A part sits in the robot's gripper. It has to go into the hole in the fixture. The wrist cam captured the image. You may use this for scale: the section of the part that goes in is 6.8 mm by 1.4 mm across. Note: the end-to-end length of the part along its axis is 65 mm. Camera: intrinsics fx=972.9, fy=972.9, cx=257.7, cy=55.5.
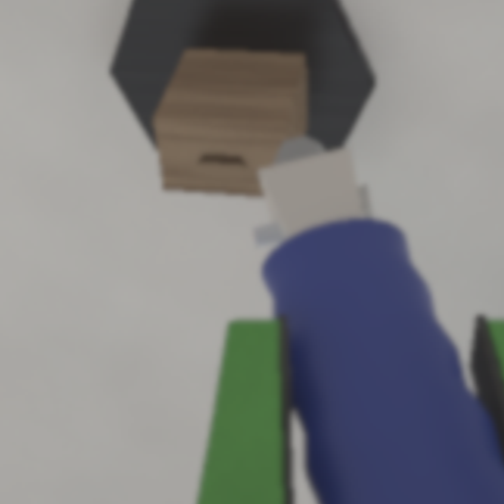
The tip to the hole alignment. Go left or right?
left
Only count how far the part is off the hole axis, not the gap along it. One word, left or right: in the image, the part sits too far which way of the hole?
right
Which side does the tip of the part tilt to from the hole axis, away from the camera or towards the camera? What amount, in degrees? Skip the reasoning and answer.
10° away
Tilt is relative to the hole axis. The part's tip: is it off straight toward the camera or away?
Away, by 10°.
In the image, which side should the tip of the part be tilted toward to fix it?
Right
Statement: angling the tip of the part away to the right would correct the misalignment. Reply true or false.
true
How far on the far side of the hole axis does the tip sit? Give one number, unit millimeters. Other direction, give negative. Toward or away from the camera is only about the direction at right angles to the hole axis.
-7.5
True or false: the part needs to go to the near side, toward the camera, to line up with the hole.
False
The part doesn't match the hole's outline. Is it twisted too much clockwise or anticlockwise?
anticlockwise
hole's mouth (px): (222, 159)
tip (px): (294, 140)
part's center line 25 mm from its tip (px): (333, 255)
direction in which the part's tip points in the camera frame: [-0.13, -0.42, 0.90]
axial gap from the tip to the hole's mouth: 1.3 mm
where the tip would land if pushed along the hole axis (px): (296, 135)
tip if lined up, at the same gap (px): (220, 165)
